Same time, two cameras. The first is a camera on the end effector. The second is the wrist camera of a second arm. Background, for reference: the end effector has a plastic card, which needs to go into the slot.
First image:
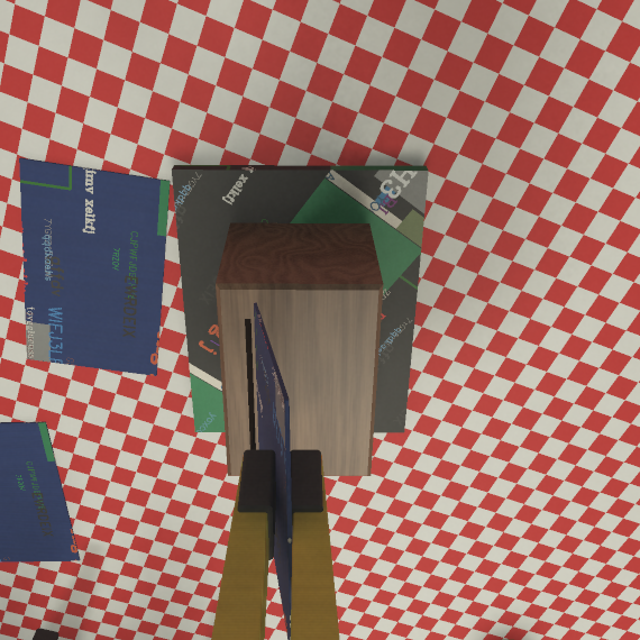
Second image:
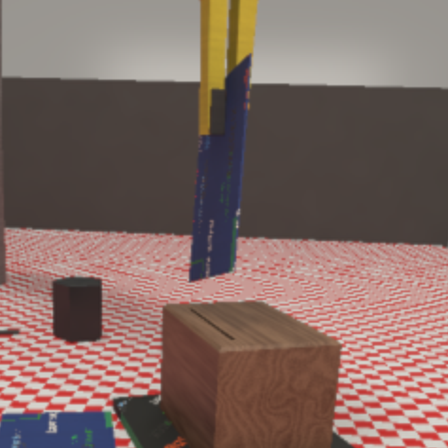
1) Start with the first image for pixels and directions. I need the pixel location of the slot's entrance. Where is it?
(250, 392)
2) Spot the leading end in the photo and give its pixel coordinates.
(258, 389)
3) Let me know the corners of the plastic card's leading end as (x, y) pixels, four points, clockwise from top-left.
(253, 306), (256, 306), (262, 467), (259, 467)
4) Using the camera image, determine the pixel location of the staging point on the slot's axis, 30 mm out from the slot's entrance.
(244, 449)
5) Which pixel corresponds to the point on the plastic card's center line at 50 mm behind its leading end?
(272, 456)
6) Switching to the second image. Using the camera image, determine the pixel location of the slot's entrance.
(209, 322)
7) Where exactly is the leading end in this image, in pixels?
(209, 277)
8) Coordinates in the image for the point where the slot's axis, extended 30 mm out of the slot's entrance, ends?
(213, 251)
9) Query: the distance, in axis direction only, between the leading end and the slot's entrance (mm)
16.9 mm
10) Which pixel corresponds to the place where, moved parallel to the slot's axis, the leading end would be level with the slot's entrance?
(207, 315)
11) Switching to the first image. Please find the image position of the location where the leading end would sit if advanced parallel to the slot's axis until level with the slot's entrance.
(260, 360)
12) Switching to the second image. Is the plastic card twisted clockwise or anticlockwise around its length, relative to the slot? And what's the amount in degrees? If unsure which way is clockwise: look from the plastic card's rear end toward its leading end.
anticlockwise, 0.2°
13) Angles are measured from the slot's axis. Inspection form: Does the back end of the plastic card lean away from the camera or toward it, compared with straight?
The back end leans 16.9° away from the camera.
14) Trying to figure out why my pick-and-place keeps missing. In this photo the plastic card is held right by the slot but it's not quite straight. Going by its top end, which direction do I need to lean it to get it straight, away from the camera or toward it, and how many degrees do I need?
Toward the camera, 16.9°
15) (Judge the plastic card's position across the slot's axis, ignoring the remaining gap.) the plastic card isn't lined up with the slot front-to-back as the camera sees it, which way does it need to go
forward, toward the camera
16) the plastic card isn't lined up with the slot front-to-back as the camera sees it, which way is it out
back, away from the camera
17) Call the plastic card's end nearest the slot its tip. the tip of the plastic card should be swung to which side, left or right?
right
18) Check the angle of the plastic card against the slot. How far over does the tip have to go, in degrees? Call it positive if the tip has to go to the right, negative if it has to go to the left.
+1.7°
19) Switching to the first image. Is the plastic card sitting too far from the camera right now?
No
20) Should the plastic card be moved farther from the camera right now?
Yes
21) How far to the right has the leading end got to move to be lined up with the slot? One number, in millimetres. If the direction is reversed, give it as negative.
-2.2
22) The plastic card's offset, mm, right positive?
2.2 mm
